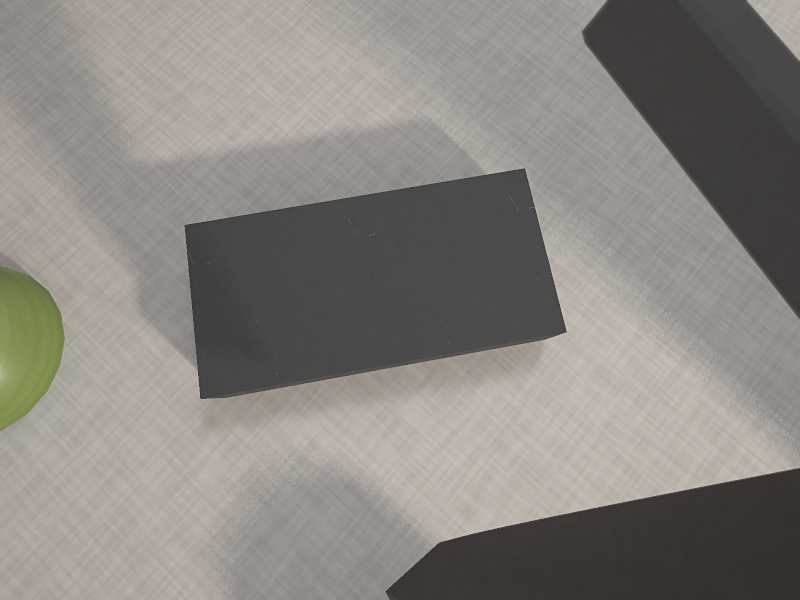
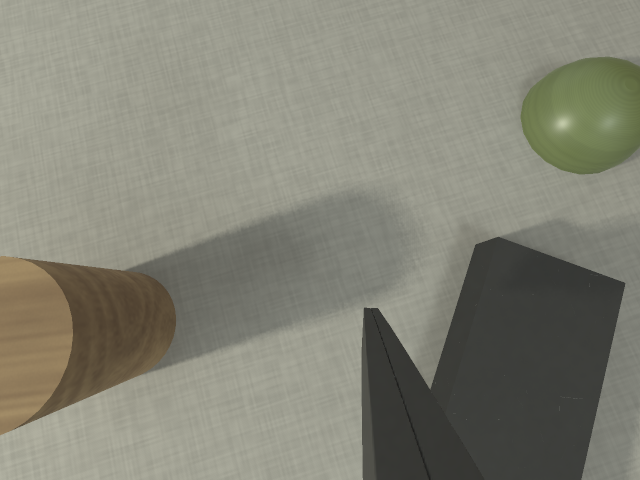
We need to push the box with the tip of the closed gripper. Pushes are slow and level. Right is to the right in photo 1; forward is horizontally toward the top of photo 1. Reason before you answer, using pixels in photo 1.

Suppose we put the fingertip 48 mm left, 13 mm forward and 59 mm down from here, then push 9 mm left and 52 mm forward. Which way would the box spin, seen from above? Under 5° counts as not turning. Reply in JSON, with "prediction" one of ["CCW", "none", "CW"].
Center of mass: [373, 285]
Path: [283, 473] to [267, 338]
Looking along the push, its line passes 46 mm left of the center of mass.
Pushing on the left turns it clockwise.
Answer: {"prediction": "CW"}
